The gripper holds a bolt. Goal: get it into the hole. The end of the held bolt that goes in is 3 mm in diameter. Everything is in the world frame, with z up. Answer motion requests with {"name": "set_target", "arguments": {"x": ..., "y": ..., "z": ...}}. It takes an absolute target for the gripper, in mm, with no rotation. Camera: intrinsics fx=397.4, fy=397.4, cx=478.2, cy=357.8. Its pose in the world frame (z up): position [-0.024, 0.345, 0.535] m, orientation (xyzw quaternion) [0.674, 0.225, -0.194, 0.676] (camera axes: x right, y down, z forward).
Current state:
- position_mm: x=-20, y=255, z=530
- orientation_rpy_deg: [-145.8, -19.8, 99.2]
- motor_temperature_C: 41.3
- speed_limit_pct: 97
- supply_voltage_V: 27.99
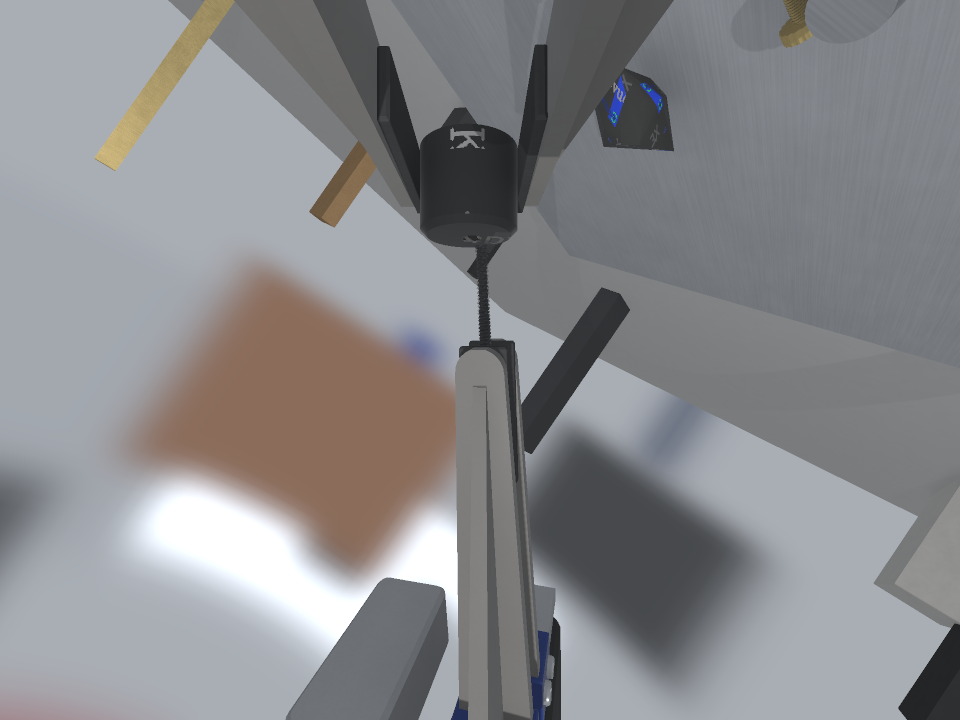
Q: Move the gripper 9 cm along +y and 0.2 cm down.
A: {"name": "set_target", "arguments": {"x": -20, "y": 345, "z": 528}}
